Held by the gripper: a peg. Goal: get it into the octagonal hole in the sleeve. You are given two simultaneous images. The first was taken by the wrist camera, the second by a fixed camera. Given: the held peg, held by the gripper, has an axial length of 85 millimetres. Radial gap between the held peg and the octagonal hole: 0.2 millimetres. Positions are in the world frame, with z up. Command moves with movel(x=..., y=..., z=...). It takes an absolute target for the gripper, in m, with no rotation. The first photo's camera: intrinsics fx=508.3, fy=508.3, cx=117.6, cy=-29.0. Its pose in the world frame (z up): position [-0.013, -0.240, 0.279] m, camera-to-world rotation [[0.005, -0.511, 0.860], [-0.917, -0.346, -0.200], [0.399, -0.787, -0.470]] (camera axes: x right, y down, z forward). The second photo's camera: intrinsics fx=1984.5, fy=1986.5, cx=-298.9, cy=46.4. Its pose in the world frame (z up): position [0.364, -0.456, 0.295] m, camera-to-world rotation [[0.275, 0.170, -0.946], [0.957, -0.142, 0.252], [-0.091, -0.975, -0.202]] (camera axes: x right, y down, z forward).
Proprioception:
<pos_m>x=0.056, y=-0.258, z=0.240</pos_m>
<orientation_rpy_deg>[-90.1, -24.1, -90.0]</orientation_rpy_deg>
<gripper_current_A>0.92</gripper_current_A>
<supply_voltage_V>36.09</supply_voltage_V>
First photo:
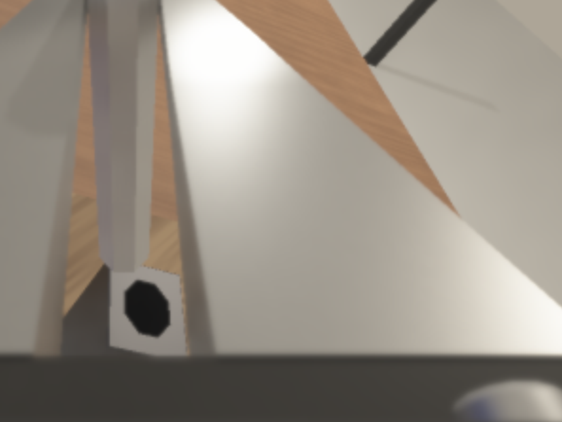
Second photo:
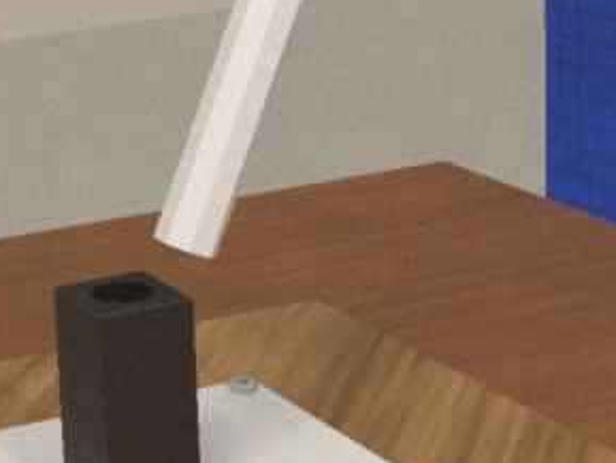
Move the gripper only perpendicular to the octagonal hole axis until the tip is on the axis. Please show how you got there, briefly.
Now at x=0.056, y=-0.258, z=0.240
Move by x=-0.007, y=-0.010, z=0.000
x: 0.056 - 0.007 = 0.049
y: -0.258 - 0.010 = -0.268
z: 0.240 + 0.000 = 0.240
Answer: movel(x=0.049, y=-0.268, z=0.240)
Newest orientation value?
[-90.1, -24.1, -90.0]
